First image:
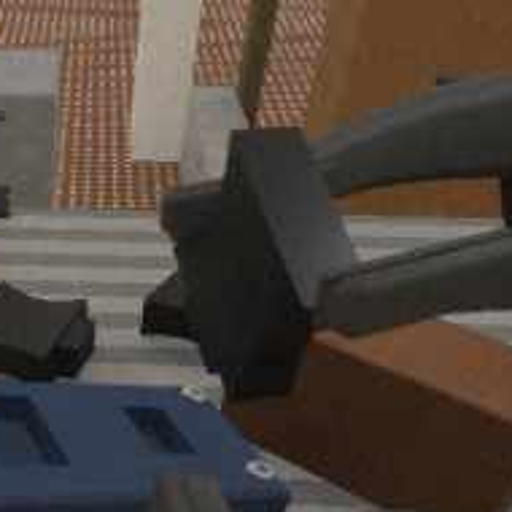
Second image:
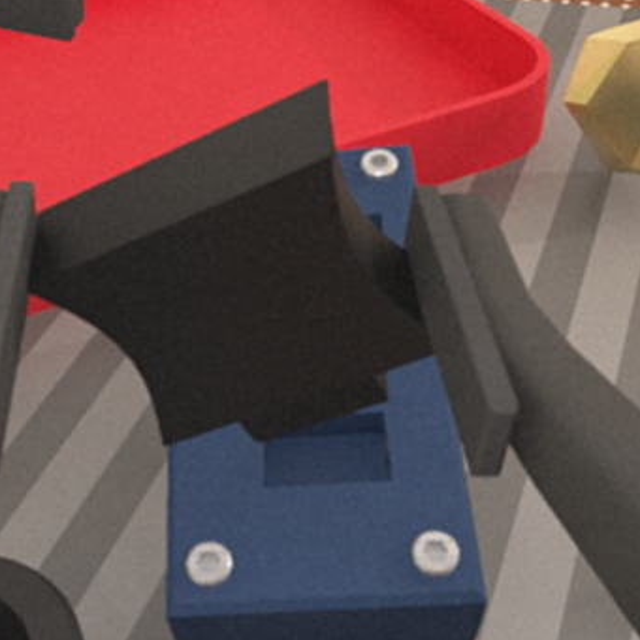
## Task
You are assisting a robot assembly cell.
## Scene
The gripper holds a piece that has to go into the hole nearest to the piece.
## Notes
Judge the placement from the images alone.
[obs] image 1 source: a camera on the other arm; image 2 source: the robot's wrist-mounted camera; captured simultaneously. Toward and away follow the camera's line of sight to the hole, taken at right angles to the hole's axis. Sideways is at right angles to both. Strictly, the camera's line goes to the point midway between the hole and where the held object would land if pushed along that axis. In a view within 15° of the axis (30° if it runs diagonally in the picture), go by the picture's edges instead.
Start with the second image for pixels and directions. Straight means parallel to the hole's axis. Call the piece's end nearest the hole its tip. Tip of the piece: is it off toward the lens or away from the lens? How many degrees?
Toward the lens, 12°
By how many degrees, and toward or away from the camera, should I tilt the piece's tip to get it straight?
12 degrees, away from the camera.
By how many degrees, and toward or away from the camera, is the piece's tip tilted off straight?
12 degrees, toward the camera.
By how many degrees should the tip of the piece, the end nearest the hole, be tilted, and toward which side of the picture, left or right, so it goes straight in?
26° to the left
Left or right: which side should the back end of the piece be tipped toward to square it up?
Right
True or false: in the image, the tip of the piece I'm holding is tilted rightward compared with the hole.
True
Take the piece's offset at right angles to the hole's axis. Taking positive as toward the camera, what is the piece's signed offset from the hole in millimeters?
+4 mm
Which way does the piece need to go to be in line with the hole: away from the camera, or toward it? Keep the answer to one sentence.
It needs to go away from the camera.
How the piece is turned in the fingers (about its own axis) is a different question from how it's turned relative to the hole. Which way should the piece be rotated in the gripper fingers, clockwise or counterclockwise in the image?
Counterclockwise
